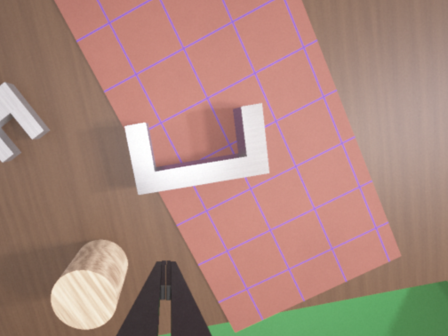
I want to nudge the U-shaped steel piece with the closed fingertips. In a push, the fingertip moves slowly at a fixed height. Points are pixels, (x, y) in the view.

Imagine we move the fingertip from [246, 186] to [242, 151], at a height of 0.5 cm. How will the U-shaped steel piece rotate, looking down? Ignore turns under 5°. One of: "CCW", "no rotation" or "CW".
CCW
